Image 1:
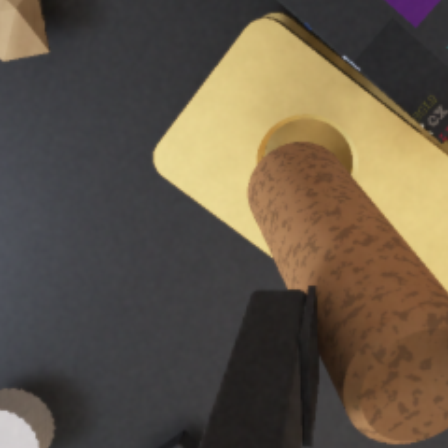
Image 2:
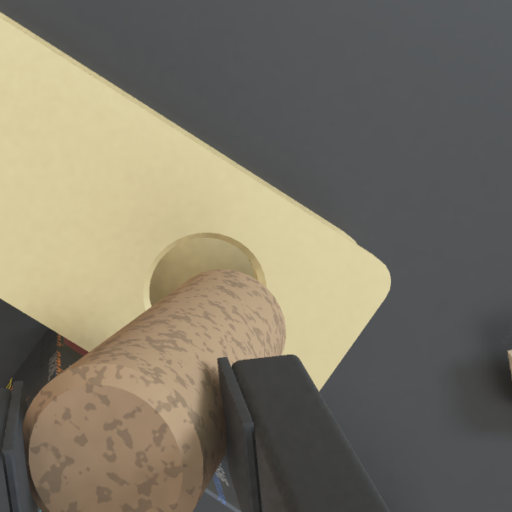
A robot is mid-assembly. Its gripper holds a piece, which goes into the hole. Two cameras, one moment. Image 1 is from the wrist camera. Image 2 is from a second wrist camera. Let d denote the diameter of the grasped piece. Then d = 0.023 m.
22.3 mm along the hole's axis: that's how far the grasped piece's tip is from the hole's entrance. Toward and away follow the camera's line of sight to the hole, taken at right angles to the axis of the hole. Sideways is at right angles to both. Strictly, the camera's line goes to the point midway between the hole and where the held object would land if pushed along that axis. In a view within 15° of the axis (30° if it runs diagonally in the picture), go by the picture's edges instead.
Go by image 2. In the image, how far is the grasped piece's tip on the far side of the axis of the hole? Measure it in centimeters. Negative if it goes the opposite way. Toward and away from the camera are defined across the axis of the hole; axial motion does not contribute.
0.1

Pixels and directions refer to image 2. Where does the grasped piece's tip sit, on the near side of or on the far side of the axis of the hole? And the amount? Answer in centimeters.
0.1 cm to the far side

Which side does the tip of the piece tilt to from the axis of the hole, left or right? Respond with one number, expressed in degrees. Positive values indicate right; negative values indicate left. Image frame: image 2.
15

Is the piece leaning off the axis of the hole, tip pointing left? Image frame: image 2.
No

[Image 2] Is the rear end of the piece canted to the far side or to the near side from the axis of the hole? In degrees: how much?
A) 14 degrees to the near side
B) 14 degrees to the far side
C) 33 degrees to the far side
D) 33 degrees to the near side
A

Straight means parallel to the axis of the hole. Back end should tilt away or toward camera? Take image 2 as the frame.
away
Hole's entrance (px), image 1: (307, 164)
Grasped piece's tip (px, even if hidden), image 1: (295, 186)
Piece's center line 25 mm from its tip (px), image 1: (324, 232)
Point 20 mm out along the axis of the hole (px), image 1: (300, 185)
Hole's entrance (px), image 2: (205, 293)
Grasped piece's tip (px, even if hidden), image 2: (226, 327)
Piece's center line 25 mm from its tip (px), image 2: (198, 358)
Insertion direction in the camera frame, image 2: [-0.01, -0.17, 0.98]
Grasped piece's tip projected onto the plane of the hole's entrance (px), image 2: (209, 294)
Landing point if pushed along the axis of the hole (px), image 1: (303, 162)

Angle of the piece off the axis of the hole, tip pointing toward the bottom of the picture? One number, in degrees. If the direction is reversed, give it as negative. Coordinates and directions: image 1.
-7

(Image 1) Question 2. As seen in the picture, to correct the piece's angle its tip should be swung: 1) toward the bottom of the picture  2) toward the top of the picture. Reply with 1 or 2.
1
